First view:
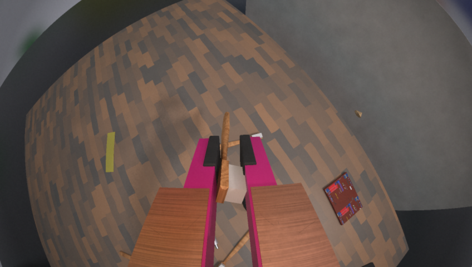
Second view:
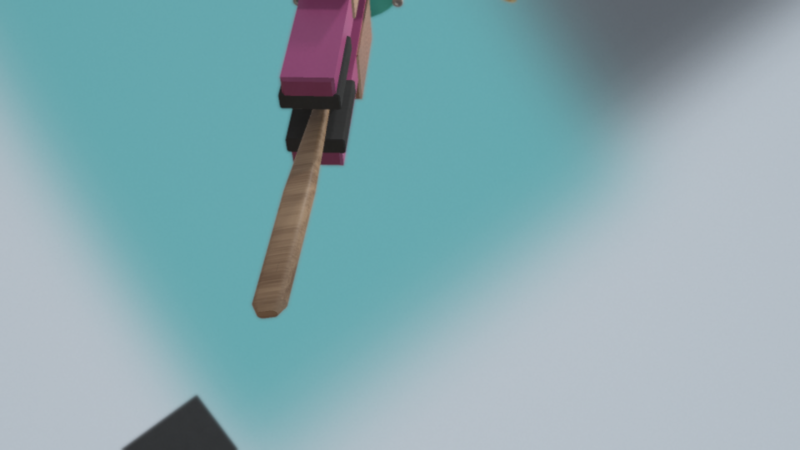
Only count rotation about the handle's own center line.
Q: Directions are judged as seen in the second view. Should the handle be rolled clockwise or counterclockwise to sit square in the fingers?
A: Clockwise

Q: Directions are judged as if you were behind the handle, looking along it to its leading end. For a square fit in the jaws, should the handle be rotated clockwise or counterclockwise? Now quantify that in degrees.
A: 16.3° counterclockwise

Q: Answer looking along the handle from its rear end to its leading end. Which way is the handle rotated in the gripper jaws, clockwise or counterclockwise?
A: Clockwise
